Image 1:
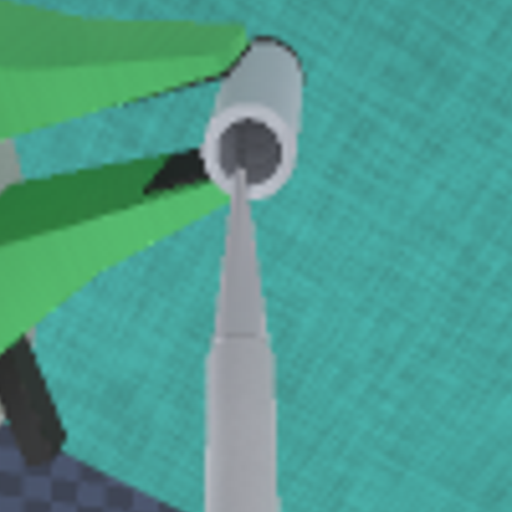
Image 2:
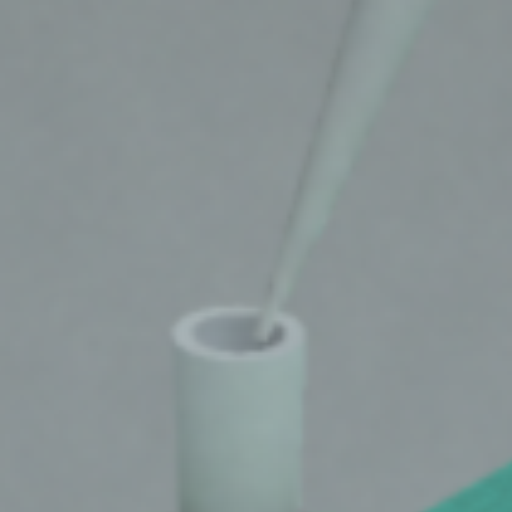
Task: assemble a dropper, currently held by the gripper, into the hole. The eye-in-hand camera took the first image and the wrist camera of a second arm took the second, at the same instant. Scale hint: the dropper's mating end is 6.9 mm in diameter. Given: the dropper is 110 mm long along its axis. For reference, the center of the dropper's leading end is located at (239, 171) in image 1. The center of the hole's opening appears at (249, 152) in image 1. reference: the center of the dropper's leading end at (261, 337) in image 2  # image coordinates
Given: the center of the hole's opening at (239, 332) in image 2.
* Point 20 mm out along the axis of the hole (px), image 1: (239, 199)
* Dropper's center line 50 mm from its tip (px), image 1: (241, 444)
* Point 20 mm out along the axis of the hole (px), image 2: (241, 106)
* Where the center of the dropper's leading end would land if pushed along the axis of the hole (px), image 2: (261, 340)
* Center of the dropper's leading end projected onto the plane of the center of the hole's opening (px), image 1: (240, 171)

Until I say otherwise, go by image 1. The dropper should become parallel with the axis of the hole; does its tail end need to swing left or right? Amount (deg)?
Left, 8 deg

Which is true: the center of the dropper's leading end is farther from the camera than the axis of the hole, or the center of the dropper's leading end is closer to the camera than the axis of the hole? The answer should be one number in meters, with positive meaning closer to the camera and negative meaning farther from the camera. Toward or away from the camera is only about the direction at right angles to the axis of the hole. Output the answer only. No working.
-0.003

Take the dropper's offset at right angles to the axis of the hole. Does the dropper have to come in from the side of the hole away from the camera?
Yes

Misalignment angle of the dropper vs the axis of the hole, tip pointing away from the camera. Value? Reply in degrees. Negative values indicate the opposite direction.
-17

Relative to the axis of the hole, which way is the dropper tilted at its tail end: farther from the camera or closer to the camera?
Farther
